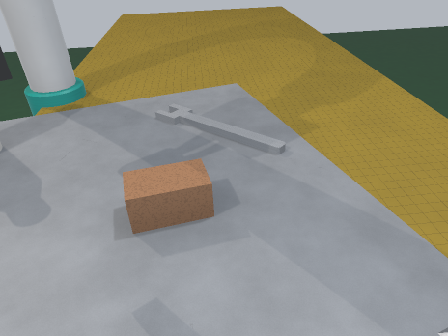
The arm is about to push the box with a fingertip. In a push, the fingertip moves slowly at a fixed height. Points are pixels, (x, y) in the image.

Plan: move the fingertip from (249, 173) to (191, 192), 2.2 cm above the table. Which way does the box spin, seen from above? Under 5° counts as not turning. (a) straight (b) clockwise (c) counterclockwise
b
